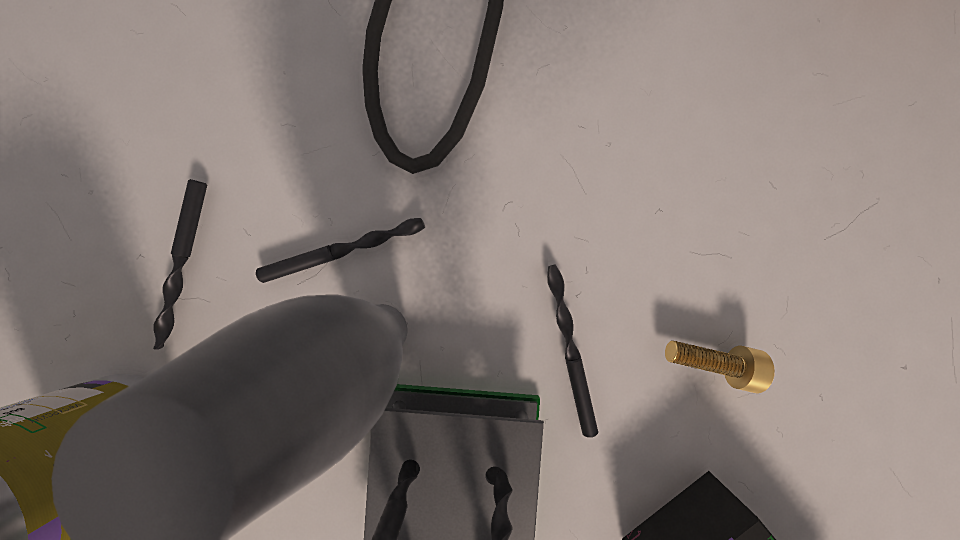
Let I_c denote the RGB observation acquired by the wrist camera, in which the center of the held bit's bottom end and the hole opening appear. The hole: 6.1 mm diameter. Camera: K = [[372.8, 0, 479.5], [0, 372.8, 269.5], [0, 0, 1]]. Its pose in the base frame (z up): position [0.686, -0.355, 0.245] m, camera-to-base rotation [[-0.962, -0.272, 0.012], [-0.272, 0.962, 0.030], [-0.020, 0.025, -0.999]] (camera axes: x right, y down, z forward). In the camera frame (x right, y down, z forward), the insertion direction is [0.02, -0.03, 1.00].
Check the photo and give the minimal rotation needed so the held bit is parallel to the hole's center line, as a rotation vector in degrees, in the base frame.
[6, -2, 0]

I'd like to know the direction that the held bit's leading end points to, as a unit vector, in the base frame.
[-0.04, -0.10, -0.99]

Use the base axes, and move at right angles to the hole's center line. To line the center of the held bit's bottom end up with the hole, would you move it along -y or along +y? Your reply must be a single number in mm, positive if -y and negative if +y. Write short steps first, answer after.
Move right ≈ -2.8 mm, along [-0.95, -0.32, 0.00]
Move to the far side ≈ -0.5 mm, along [-0.32, 0.95, 0.00]
y: -2.8 × -0.32 + -0.5 × 0.95 = 0.4 mm
Answer: -0.4

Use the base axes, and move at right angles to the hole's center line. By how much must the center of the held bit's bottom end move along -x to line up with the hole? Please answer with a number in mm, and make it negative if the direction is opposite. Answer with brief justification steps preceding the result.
Move right ≈ -2.8 mm, along [-0.95, -0.32, 0.00]
Move to the far side ≈ -0.5 mm, along [-0.32, 0.95, 0.00]
x: -2.8 × -0.95 + -0.5 × -0.32 = 2.8 mm
Answer: -2.8

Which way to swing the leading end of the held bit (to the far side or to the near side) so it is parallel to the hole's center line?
Far side

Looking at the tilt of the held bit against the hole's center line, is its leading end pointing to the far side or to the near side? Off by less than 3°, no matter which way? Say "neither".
Near side

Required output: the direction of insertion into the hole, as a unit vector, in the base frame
[0.00, 0.00, -1.00]

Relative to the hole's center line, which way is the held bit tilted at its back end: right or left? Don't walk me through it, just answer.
Left

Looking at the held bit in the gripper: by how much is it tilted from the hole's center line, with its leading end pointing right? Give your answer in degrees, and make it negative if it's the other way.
4

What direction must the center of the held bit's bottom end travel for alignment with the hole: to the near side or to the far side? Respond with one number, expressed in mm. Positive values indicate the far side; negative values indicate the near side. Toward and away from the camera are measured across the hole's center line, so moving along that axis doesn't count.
-0.5
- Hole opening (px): (494, 475)
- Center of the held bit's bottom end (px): (503, 477)
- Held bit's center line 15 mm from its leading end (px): (502, 512)
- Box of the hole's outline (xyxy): [485, 466, 504, 485]
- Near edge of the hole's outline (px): (494, 466)
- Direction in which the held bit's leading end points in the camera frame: [0.08, -0.11, 0.99]

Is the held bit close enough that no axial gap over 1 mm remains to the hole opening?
Yes
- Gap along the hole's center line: 0.3 mm
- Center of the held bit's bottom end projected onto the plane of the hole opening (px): (503, 476)
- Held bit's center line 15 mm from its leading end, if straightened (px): (505, 508)
